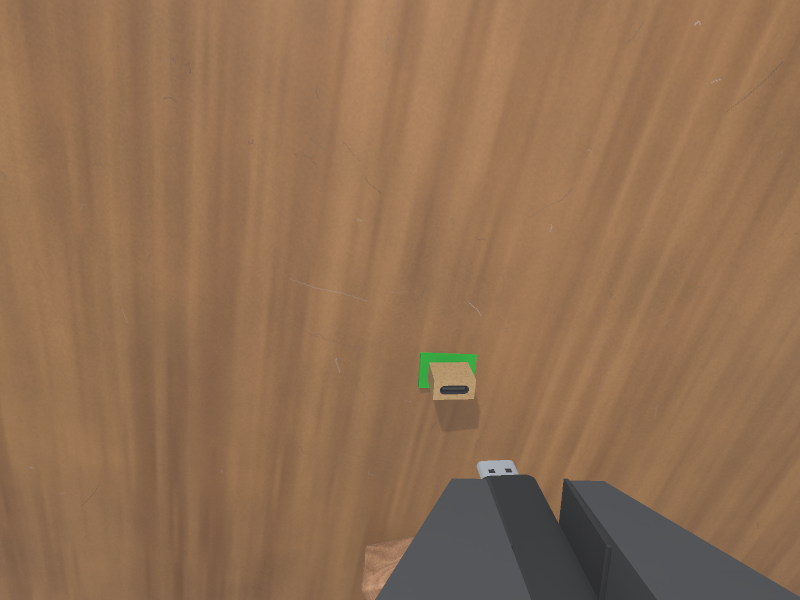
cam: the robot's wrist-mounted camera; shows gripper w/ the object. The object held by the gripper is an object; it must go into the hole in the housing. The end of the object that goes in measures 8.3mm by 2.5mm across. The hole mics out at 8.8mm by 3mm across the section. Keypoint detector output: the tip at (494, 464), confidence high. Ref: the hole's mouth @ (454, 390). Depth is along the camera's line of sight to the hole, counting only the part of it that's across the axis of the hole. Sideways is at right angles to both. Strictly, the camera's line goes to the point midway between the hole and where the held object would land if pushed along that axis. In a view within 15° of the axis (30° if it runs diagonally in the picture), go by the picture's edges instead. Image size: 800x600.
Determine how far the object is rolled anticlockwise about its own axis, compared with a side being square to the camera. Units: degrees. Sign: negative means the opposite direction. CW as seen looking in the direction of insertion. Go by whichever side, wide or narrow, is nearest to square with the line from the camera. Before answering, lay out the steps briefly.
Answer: Across its tip, its midline runs from (476, 464) to (512, 463)
Square to the camera, that would run from (477, 470) to (512, 457)
So it's rolled about 24° clockwise
Answer: -24
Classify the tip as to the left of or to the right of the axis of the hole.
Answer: Right
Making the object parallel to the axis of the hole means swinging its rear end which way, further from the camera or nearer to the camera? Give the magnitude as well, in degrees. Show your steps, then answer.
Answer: If it were straight, the object would be seen about 47° from end-on
It's seen about 45° from end-on
Its rear end leans 47 - 45 = 2° nearer to the camera, so its tip points further from the camera
Answer: 2° further
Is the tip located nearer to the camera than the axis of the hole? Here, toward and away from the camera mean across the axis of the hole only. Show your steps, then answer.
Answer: Tip at (494, 464), hole at (454, 390)
Gap along the axis ≈ 31.9 mm
Pushed straight in, it lands at (461, 383)
Its miss has a component of 3.2 px nearer to the camera
Scale that way ≈ 2.82 px/mm
Offset = 3.2 / 2.82 = 1.1 mm
Answer: Yes
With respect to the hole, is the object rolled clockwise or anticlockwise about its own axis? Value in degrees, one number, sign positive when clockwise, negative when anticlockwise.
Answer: 0
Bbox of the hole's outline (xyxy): [439, 385, 468, 394]
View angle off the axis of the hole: 36°
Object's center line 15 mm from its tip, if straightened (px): (519, 524)
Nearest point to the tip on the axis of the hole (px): (484, 471)
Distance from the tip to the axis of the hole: 2.9 mm
